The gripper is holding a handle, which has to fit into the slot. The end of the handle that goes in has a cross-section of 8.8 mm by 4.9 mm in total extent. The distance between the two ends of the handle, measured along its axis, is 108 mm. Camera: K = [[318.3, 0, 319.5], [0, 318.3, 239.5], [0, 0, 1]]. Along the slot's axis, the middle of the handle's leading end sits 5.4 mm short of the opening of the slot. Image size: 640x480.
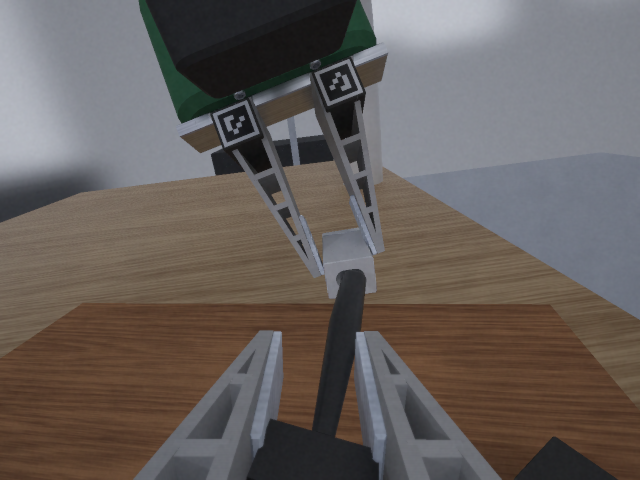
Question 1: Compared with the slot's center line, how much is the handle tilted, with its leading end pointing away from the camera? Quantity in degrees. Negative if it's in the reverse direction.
3
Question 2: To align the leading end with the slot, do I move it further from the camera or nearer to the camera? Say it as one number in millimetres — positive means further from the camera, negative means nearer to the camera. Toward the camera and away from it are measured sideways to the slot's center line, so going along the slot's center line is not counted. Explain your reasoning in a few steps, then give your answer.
Leading end at (355, 274), slot at (350, 278)
Gap along the axis ≈ 5.4 mm
Pushed straight in, it lands at (353, 268)
Its miss has a component of 8.8 px nearer to the camera
Scale that way ≈ 2.35 px/mm
Offset = 8.8 / 2.35 = 3.7 mm
So: 3.7
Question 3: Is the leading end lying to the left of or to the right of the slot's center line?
Right
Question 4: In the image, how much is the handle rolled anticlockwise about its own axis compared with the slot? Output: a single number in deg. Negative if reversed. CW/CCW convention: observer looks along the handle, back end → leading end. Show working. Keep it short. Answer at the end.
Across its leading end, its midline runs from (348, 272) to (362, 275)
Matched to the slot, that would run from (348, 274) to (362, 273)
So it's rolled about 19° clockwise
So: -19
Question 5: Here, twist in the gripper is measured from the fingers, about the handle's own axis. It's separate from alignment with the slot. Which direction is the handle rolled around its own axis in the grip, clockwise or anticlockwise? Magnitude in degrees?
9 degrees clockwise
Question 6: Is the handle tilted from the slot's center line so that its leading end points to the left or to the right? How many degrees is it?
10 degrees right
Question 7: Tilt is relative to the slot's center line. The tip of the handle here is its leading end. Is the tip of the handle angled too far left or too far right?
Too far right
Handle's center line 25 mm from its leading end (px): (348, 306)
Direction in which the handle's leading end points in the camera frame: [0.18, -0.29, 0.94]
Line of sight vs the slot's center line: 25 degrees
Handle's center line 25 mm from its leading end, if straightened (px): (364, 308)
